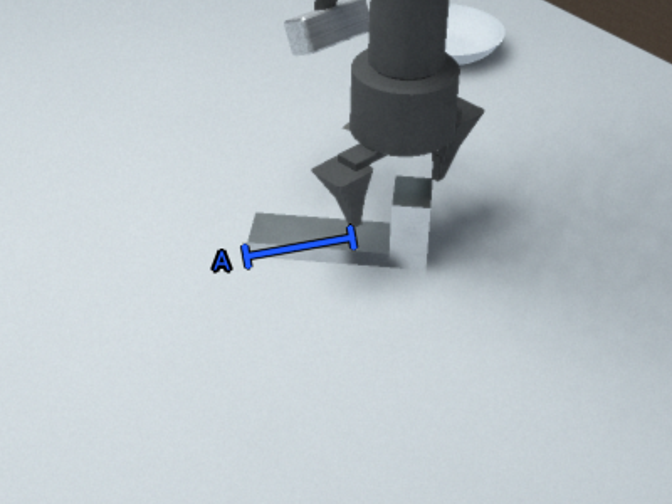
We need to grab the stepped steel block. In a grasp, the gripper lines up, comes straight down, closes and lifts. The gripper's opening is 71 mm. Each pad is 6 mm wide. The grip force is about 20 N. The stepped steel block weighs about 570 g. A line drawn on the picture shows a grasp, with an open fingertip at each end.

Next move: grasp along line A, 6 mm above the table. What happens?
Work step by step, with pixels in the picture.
Open fingertips: (246, 256) and (352, 237)
Way in: a finger hits the stepped steel block at (394, 184).
Answer: A finger hits the stepped steel block on the way in.
